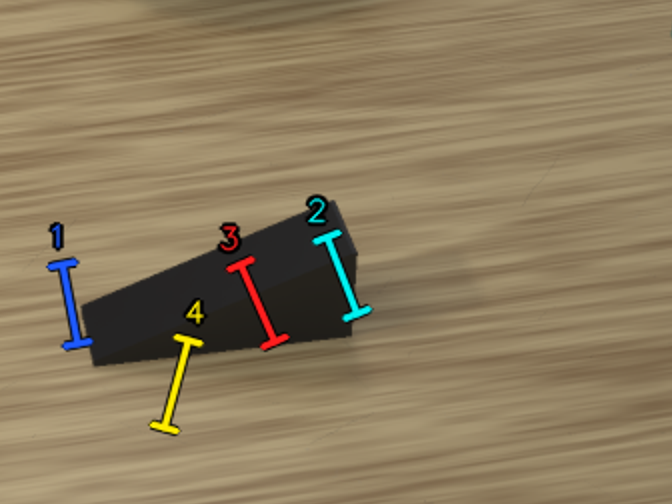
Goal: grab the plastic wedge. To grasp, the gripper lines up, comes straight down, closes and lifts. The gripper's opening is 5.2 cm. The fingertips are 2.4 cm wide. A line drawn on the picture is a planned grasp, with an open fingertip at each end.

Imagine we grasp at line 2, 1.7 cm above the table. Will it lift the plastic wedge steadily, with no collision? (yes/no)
yes
